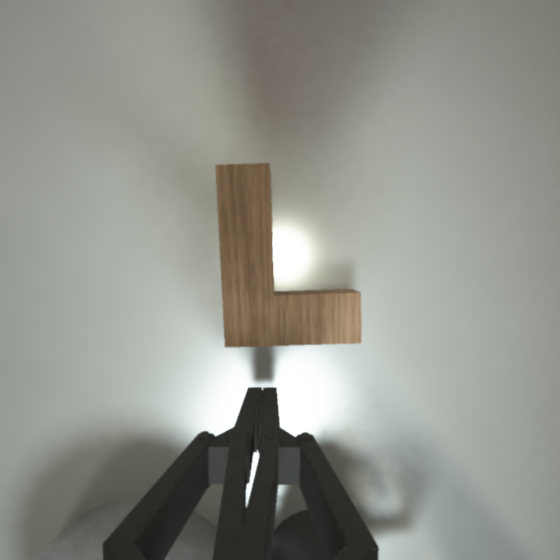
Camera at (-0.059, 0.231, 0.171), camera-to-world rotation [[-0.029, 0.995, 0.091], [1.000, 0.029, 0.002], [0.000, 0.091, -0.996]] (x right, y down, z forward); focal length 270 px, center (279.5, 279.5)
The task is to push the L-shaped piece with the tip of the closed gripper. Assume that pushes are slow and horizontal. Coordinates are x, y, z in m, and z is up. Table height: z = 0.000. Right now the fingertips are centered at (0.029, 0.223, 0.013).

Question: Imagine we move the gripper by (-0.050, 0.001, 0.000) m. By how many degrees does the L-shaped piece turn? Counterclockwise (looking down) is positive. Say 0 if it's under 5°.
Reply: 0

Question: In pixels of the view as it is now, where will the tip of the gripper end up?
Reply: (266, 320)

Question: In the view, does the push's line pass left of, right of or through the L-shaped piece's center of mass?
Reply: Through it

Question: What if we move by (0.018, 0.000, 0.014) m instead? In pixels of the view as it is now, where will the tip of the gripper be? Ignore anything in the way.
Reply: (259, 444)

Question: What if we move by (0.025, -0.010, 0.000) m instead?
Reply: (245, 438)

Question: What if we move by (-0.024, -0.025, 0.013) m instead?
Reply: (216, 369)

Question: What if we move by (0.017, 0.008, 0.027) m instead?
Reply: (272, 459)
